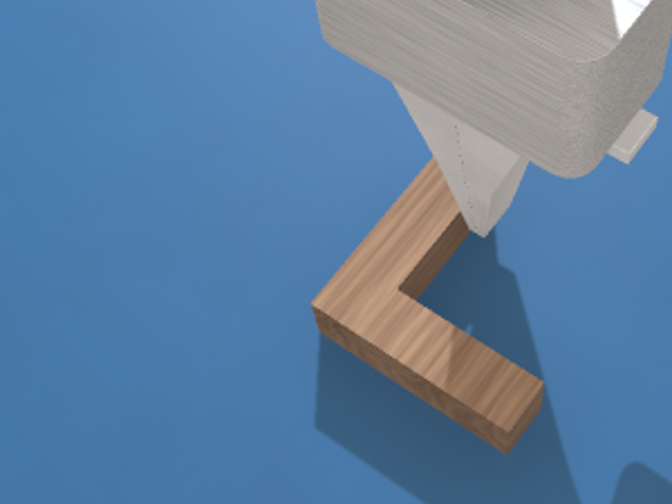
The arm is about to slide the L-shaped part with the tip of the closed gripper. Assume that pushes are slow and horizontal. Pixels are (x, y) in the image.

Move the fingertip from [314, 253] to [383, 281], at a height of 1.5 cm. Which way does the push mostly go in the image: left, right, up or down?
right

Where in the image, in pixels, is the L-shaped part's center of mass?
[425, 301]

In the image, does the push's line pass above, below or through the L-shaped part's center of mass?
Through it

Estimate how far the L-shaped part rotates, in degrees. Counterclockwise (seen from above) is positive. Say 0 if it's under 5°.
0
